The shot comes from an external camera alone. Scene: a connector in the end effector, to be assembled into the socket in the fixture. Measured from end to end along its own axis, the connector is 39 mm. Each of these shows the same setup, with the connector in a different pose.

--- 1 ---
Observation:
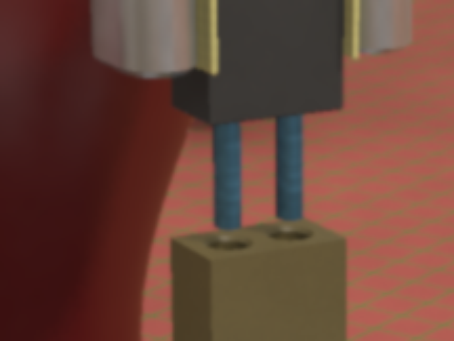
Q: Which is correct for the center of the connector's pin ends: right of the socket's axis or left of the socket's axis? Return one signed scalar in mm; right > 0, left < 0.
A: 0.0
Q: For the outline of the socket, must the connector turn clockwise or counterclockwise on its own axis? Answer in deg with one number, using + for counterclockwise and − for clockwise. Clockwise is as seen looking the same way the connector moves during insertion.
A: 0.0
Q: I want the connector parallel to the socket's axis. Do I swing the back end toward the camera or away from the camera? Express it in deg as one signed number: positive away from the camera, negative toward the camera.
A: 0.0
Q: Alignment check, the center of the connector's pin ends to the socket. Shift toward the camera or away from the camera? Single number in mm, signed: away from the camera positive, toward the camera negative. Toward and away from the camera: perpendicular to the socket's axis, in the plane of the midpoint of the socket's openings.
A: 0.0
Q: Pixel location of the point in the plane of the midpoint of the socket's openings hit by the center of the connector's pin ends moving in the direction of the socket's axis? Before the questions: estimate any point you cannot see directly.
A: [259, 237]

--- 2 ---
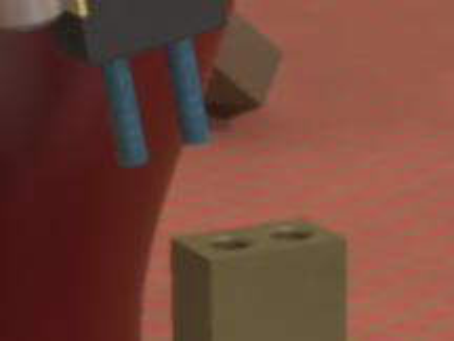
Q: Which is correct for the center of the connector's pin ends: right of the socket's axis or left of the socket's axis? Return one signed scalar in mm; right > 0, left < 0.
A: -10.5
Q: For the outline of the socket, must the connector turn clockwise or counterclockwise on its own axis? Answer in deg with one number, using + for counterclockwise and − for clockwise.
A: 0.0
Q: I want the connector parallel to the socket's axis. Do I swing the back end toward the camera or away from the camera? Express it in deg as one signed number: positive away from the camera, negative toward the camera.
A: 4.7
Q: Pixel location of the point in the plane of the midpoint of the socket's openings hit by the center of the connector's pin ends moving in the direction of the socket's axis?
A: [166, 235]

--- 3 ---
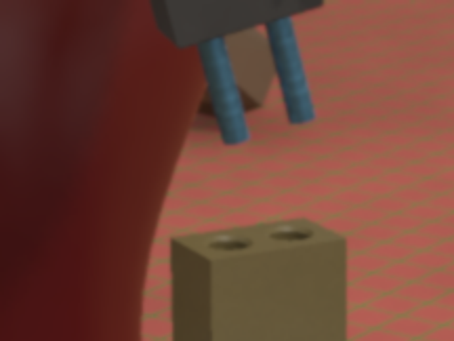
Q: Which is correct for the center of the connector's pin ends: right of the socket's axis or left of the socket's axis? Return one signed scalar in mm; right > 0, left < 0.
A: 1.3
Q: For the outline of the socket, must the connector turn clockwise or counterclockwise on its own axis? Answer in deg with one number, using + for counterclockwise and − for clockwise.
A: 13.0
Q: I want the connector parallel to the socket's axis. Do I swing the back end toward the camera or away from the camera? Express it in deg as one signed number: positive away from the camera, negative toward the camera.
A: 4.7
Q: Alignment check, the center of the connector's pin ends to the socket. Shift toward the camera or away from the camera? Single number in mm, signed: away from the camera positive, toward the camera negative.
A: -0.8
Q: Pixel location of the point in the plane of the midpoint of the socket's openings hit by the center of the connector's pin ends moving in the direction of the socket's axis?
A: [270, 236]

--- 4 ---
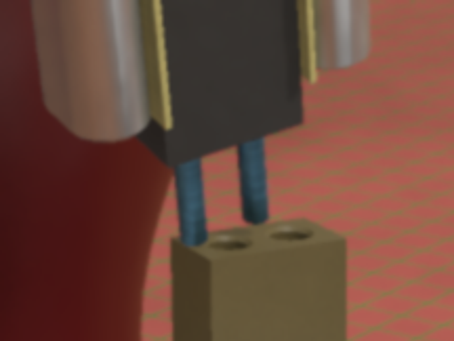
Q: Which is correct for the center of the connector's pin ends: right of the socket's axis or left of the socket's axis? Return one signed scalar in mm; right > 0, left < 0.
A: -3.8
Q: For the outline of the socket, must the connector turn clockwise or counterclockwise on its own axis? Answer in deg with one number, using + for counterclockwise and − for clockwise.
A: 0.0
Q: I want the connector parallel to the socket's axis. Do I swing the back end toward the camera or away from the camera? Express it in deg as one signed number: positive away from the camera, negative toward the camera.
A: 17.0
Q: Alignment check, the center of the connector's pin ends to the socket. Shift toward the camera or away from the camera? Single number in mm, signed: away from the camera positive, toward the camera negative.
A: 0.7
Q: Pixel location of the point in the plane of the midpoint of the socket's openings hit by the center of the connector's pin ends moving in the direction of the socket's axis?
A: [225, 239]

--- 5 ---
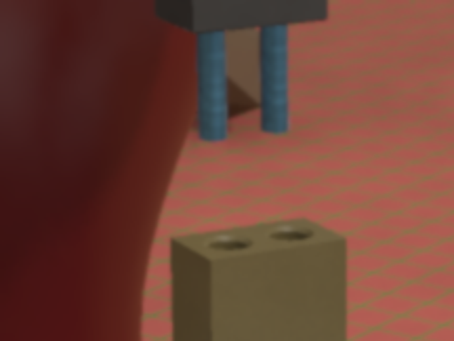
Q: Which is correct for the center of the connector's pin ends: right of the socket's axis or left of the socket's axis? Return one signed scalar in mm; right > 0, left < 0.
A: -1.6
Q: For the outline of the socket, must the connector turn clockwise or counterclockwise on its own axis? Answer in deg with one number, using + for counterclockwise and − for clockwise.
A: 0.0
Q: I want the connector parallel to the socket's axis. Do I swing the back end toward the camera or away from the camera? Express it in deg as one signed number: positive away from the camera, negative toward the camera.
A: 0.2
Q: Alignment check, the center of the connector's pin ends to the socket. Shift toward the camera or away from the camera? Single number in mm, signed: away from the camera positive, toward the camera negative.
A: -3.0
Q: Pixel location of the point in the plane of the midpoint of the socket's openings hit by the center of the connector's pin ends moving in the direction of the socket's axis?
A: [244, 230]

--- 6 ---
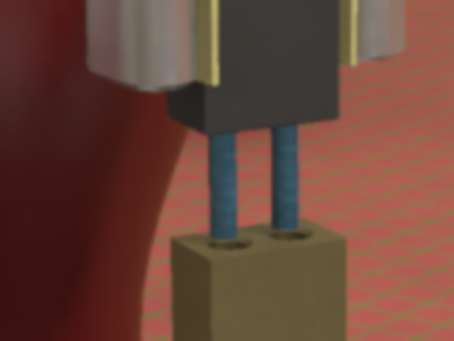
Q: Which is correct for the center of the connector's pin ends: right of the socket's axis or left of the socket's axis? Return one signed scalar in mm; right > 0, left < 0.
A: -0.5
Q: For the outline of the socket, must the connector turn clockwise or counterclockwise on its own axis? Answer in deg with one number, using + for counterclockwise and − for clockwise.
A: 0.0
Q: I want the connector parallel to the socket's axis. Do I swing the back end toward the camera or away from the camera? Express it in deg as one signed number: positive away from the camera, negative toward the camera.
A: 0.0
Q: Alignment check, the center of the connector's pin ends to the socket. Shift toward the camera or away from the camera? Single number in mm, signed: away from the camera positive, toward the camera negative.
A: 0.5
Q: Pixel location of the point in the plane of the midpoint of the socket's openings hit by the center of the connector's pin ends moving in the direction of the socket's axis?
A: [254, 239]

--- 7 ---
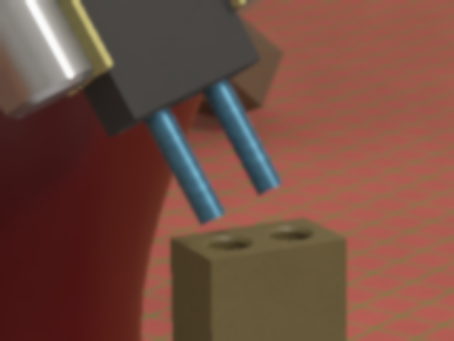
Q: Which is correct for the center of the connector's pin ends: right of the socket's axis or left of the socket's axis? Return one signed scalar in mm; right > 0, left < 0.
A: -1.8
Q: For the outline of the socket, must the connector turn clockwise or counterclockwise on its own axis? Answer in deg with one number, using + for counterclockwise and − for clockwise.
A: 0.0
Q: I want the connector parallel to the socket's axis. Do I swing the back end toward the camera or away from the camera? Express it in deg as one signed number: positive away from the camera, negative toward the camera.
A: -16.1
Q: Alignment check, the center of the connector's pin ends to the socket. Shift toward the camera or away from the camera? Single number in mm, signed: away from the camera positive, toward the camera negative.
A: 3.3
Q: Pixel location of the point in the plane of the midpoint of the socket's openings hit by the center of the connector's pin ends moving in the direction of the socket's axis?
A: [242, 246]
